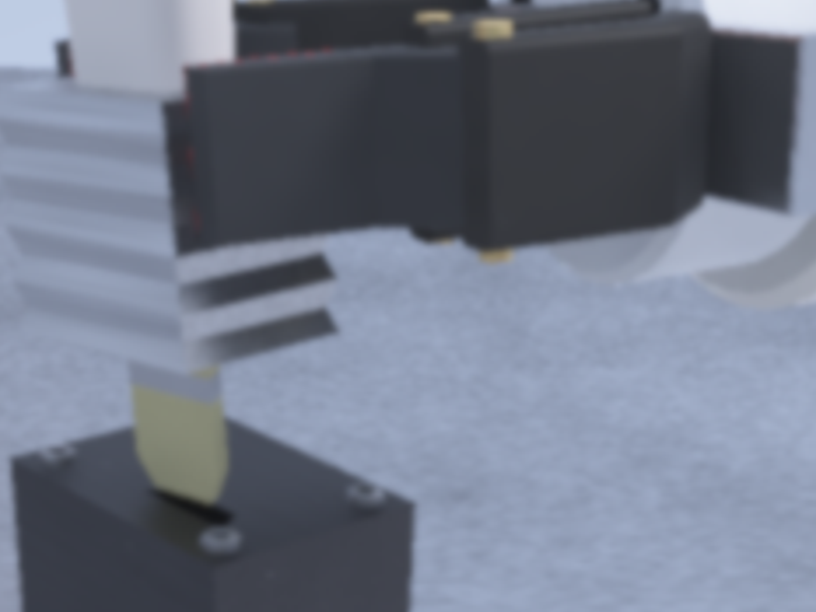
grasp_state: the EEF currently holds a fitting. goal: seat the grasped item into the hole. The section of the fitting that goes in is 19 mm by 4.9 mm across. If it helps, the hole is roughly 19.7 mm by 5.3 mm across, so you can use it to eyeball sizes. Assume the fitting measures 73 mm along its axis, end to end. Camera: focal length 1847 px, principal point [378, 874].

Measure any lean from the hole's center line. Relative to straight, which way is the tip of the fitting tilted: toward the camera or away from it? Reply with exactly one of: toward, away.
toward
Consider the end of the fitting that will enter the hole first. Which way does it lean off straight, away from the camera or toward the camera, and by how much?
Toward the camera, 5°
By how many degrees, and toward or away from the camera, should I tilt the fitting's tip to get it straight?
5 degrees, away from the camera.
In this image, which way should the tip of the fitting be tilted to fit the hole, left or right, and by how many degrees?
Left, 4 degrees
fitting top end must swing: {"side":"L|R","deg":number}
{"side":"R","deg":4}
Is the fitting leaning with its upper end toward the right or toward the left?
Its upper end is leaning toward the left.
